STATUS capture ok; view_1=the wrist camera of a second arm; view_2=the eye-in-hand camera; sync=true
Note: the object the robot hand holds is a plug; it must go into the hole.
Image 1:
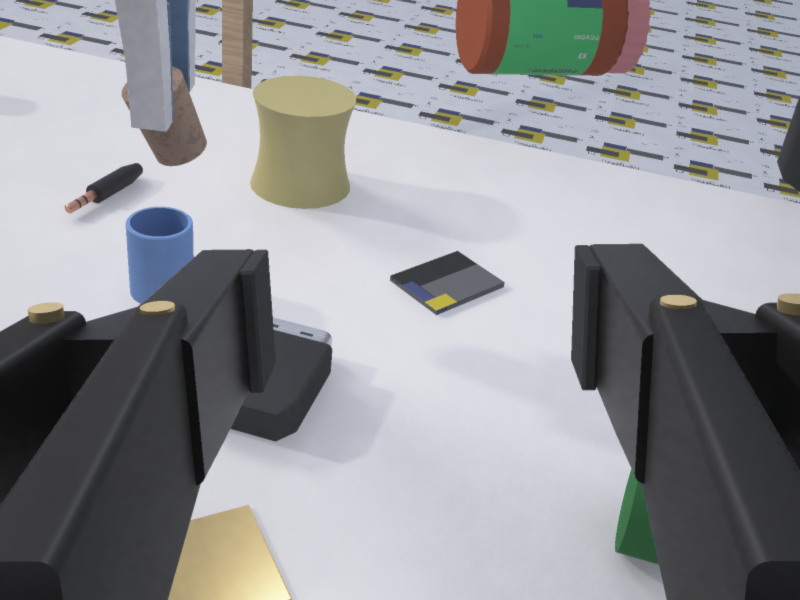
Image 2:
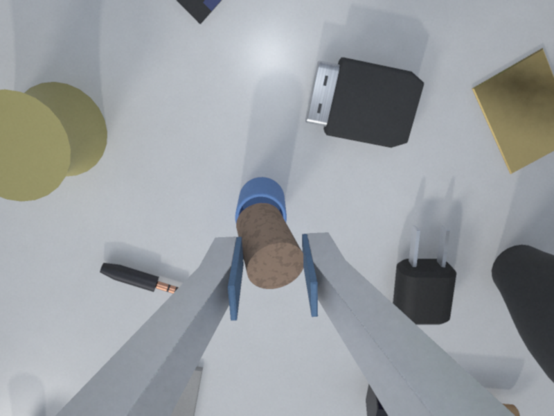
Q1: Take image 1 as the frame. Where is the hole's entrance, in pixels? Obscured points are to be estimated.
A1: (159, 221)

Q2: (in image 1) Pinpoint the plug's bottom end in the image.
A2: (181, 149)

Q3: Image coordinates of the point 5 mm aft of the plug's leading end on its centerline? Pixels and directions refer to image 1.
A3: (175, 135)

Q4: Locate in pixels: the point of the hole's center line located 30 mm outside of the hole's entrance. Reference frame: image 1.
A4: (155, 132)

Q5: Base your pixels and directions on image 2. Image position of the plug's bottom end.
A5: (259, 222)

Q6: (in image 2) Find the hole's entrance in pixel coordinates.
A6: (260, 218)

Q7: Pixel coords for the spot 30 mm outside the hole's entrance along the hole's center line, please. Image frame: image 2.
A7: (259, 248)

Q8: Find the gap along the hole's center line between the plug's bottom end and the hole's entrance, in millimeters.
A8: 26 mm

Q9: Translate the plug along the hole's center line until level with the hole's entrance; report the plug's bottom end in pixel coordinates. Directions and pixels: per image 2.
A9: (260, 199)

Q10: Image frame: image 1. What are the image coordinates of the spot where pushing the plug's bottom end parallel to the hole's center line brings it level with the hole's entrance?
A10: (183, 224)

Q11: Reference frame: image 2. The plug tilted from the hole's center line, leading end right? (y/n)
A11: no

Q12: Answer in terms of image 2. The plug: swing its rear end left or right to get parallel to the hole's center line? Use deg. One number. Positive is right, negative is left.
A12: -15

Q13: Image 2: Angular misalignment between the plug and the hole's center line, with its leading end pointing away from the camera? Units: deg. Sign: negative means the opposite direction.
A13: -15

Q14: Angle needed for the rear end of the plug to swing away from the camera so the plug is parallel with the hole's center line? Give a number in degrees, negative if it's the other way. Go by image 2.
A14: -15

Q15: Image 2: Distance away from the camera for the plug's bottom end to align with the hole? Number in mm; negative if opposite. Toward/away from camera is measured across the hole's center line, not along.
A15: 7

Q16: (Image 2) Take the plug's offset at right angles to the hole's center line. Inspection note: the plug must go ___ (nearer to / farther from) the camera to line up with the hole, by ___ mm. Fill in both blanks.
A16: Farther from, 7 mm
